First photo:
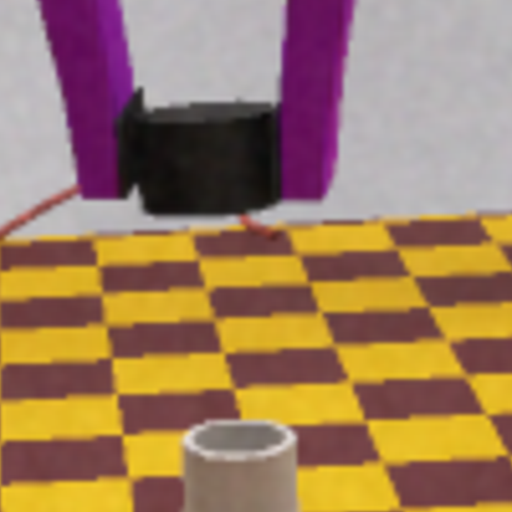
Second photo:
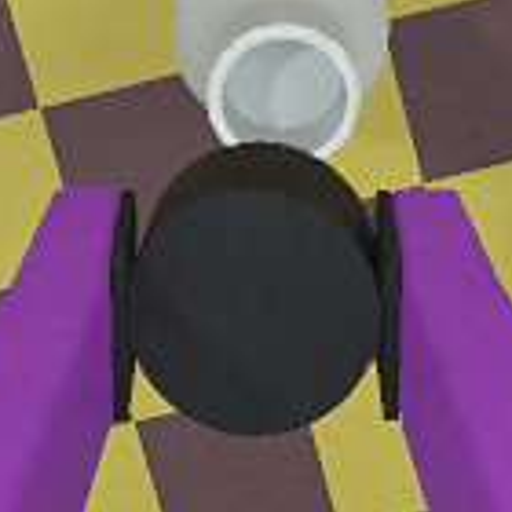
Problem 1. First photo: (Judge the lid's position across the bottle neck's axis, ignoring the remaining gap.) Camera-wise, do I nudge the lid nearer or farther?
farther

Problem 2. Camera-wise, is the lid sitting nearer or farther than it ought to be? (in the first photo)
nearer

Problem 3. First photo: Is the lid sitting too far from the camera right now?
No

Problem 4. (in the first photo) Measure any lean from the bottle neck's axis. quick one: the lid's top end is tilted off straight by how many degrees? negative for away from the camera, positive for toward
-5.3°

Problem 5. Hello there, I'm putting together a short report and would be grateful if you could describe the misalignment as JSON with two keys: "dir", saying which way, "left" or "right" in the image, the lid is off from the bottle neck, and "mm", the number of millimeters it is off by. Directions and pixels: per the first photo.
{"dir": "left", "mm": 3.7}
